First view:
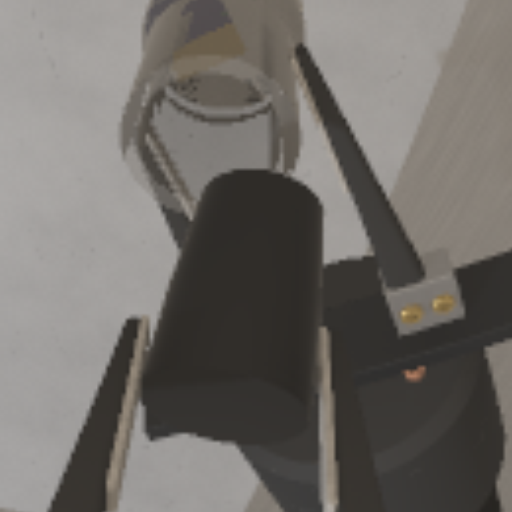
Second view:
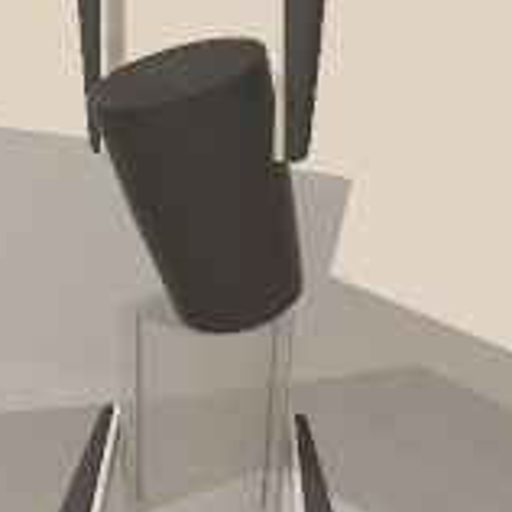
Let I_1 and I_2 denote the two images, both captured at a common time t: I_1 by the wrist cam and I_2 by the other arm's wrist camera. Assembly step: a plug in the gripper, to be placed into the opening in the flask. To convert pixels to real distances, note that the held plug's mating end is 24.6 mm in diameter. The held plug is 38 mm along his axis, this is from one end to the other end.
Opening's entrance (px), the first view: (209, 140)
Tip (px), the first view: (262, 208)
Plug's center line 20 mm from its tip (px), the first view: (242, 309)
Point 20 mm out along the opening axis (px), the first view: (201, 197)
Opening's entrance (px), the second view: (207, 309)
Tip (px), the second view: (238, 292)
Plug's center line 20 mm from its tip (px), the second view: (207, 181)
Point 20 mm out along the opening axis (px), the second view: (209, 196)
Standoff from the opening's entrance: 6 mm
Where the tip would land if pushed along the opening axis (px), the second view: (237, 330)
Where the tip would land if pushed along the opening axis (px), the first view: (262, 190)

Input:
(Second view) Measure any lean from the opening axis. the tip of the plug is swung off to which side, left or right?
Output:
right

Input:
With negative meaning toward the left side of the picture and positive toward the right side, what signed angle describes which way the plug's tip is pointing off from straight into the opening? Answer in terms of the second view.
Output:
+15°

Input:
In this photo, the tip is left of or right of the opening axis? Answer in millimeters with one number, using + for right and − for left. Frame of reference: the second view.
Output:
5

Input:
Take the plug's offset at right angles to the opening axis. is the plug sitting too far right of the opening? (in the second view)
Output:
yes

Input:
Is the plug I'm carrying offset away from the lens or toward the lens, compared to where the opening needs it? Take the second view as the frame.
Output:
It's offset toward the lens.

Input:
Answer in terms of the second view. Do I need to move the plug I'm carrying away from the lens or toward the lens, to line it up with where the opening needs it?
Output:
I need to move it away from the lens.

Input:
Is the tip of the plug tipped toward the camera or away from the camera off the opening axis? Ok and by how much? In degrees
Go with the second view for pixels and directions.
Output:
19° away

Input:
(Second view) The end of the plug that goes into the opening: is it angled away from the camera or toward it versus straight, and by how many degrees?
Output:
Away from the camera, 19°

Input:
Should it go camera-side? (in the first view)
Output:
Yes.

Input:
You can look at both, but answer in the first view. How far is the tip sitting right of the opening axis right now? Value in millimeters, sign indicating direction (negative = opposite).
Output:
10
